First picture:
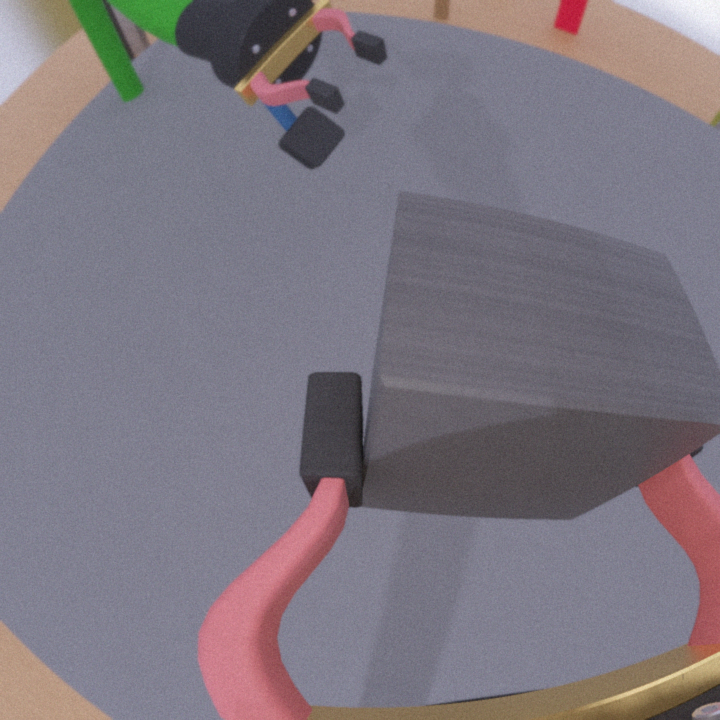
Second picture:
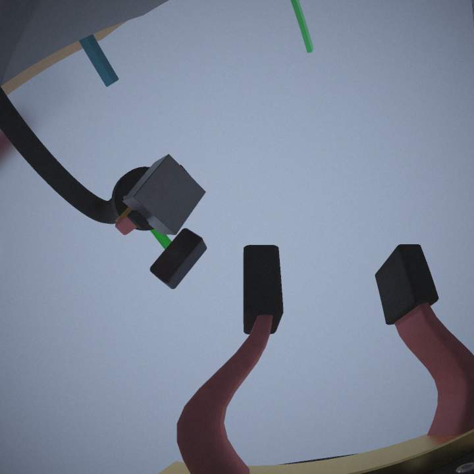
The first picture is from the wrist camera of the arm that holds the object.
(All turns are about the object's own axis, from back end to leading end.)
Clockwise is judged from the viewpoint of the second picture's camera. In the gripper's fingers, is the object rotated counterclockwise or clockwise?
counterclockwise
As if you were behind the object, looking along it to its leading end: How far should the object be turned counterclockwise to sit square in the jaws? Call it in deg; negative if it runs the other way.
4.7
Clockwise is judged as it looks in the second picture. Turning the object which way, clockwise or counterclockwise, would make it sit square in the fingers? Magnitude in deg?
4.7 degrees clockwise
